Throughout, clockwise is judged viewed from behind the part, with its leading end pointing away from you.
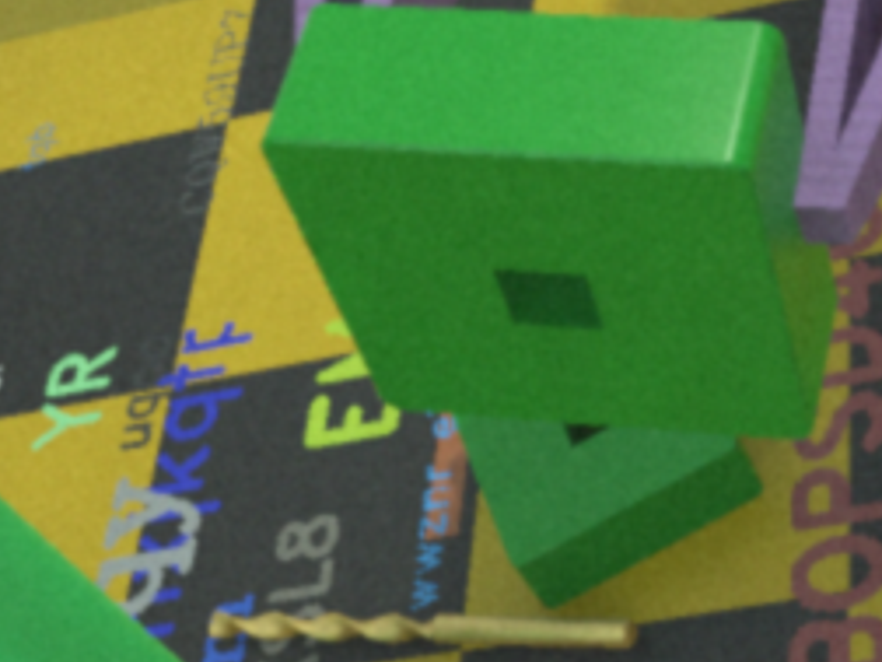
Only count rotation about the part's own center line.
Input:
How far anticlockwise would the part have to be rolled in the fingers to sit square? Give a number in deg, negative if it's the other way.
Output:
-4
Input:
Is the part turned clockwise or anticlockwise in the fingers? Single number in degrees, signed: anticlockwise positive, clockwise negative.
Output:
4
